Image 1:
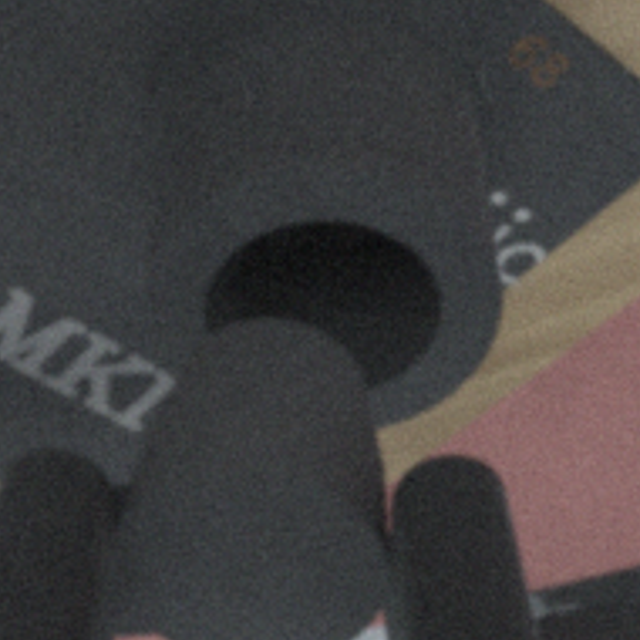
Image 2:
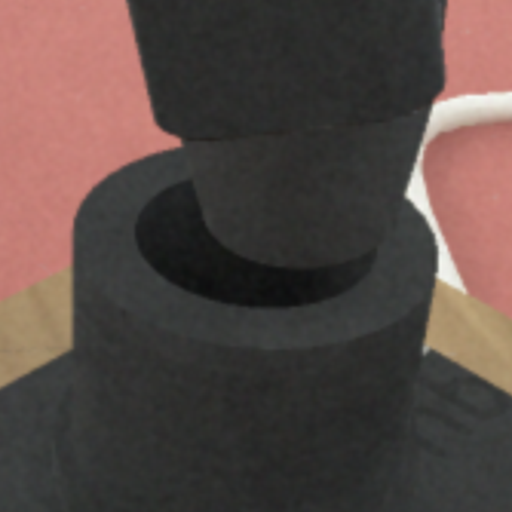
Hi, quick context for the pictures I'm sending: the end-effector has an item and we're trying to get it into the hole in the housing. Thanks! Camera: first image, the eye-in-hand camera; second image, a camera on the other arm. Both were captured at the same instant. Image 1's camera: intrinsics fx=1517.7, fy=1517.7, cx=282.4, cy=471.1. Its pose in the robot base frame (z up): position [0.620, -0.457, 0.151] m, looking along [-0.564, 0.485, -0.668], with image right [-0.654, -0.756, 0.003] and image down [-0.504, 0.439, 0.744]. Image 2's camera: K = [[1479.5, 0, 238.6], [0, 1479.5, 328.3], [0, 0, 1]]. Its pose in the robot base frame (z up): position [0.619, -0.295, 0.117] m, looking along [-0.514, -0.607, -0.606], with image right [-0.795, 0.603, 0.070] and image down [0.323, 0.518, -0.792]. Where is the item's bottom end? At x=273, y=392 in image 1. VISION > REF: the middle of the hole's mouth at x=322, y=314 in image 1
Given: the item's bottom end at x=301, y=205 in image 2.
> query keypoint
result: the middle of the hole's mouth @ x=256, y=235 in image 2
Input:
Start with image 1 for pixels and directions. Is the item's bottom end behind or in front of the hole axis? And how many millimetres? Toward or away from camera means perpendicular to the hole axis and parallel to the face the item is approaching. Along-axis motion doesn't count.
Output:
4 mm behind
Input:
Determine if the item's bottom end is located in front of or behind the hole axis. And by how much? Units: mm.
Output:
4 mm behind
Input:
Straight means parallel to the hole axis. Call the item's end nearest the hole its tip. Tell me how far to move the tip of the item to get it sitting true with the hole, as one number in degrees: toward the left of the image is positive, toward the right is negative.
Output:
5°
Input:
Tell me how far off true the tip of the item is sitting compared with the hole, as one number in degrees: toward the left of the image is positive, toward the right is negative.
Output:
-5°
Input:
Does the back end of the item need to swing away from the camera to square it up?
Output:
Yes
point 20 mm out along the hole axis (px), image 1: x=326, y=456
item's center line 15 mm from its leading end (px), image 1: x=259, y=492
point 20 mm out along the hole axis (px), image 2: x=272, y=58
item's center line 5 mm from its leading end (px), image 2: x=301, y=162
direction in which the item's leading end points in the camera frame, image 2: [0.03, 0.74, 0.67]
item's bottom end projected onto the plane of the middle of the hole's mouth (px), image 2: x=294, y=268
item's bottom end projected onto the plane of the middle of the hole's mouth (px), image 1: x=273, y=343
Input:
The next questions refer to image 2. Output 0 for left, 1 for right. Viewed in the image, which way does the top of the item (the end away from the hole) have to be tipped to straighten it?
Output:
1
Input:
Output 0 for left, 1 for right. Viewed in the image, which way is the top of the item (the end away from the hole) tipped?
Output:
0
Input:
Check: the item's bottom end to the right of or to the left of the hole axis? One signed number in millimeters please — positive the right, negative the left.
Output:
4
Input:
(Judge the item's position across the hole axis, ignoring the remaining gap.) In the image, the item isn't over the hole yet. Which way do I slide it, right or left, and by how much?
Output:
Left, 4 mm
